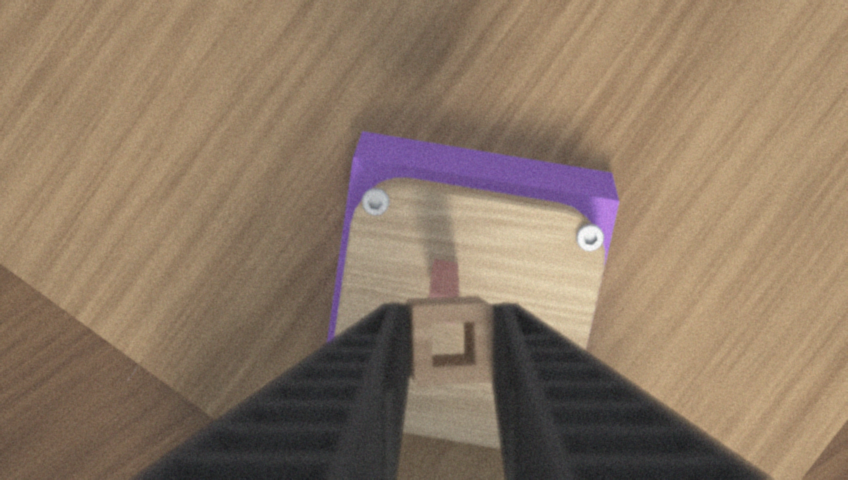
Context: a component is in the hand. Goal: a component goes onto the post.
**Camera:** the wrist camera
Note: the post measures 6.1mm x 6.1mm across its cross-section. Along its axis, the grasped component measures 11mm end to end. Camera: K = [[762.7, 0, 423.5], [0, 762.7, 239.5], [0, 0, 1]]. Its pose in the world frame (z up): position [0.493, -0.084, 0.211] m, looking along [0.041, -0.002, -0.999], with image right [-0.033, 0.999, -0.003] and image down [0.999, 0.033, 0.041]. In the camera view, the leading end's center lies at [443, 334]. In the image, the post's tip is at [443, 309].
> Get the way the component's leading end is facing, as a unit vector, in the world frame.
[-0.01, -0.14, -0.99]

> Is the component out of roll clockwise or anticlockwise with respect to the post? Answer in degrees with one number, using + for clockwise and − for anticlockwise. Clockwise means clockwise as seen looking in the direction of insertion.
-9.8

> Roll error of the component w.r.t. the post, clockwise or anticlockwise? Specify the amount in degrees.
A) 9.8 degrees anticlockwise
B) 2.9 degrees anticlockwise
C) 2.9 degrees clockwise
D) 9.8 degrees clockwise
A

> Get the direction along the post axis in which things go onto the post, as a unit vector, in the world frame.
[-0.18, 0.02, -0.98]

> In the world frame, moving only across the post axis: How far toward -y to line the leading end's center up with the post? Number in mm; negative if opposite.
+0.3

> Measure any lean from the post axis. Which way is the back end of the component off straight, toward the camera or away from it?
Toward the camera, by 9.7°.

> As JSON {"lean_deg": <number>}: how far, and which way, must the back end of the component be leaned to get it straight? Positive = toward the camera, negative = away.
{"lean_deg": -9.7}

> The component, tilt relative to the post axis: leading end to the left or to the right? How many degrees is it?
9.8 degrees left

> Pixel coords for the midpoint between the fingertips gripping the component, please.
[450, 341]

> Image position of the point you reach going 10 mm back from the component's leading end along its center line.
[453, 343]

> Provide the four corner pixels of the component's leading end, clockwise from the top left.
[405, 298], [479, 295], [480, 369], [407, 372]

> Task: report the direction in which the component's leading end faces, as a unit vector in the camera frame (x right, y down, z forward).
[-0.14, -0.06, 0.99]

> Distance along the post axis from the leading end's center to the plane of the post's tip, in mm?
15.4 mm

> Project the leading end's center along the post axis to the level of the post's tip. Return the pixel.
[444, 309]

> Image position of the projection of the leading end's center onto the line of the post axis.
[442, 333]
